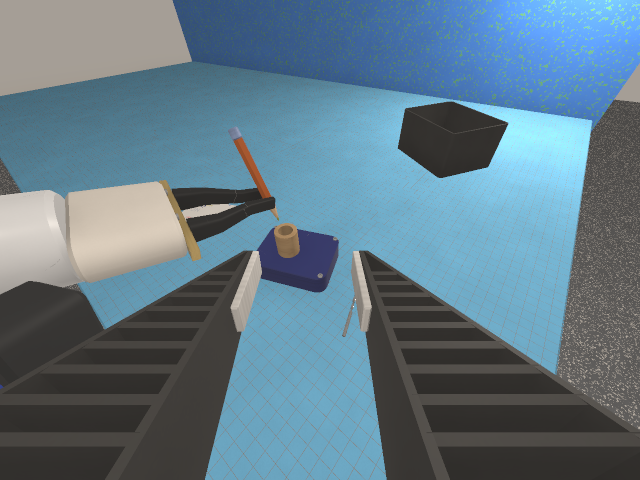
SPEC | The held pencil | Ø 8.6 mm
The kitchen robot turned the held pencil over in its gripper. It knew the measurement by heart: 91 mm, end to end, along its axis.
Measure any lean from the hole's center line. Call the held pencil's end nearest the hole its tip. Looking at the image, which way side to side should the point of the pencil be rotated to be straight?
Left
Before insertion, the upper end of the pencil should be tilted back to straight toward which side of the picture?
Right
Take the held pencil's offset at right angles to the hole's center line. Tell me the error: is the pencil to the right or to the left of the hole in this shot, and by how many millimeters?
To the left, 4.8 millimeters
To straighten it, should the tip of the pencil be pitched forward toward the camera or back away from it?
The tip should be pitched back away from the camera.
